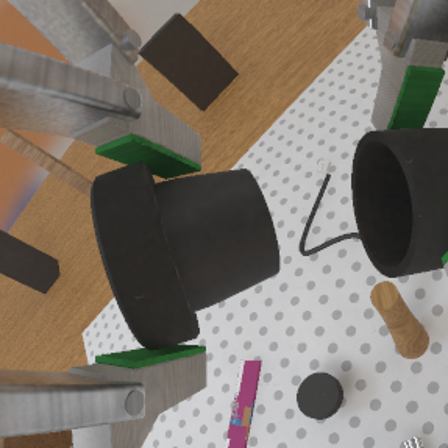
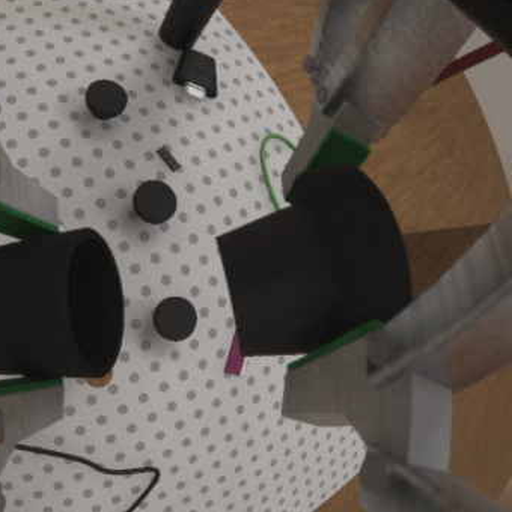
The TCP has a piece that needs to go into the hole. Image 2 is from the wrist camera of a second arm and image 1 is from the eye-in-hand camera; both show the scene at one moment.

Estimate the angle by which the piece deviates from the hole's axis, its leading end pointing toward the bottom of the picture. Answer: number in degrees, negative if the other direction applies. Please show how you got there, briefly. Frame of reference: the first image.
Leading end at [260, 221]
30 mm back along its center line: [138, 259]
If it were straight, that would be at [135, 241]
The difference has a component of 18.1 px toward the bottom of the picture
At about 4.2 px/mm, that's 18.1 / 4.2 = 4.3 mm
Its back end leans asin(4.3 / 30) = 8° that way, so its leading end points toward the top of the picture
Answer: -8
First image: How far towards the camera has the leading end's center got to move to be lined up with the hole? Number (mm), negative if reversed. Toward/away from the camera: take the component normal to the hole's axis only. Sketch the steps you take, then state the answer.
The first image: leading end at [260, 221], hole at [380, 204]
The second image: leading end at [229, 296], hole at [98, 302]
Let g be the gap along the axis, d the offset away from the first image's camera, and s the offset downward in the first image
s ≈ 0.2 mm
In the first image it looks 28.3 mm out along the axis: 0.89 g + 0.45 d = 28.3
In the second image it looks 1.0 mm across the axis (down is positive): 0.65 d - 0.76 s = 1.0
Solving: g = 30.9 mm, d = 1.8 mm
Answer: +1.8
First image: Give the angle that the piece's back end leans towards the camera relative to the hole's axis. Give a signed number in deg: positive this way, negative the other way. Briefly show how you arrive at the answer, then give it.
If it were straight, the piece would be seen about 82° from end-on
It's seen about 79° from end-on
Its back end leans 82 - 79 = 3° nearer to the camera, so its leading end points further from the camera
Answer: +3
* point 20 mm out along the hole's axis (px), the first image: [305, 214]
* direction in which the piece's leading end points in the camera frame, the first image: [0.95, -0.29, -0.08]
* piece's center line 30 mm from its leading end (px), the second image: [354, 268]
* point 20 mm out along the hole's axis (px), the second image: [180, 295]
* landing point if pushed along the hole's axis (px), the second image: [101, 306]
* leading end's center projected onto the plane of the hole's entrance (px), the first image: [377, 205]
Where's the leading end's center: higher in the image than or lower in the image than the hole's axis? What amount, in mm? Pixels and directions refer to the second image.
lower, 1.0 mm
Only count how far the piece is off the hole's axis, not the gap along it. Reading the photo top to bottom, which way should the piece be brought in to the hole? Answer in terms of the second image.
Toward the top
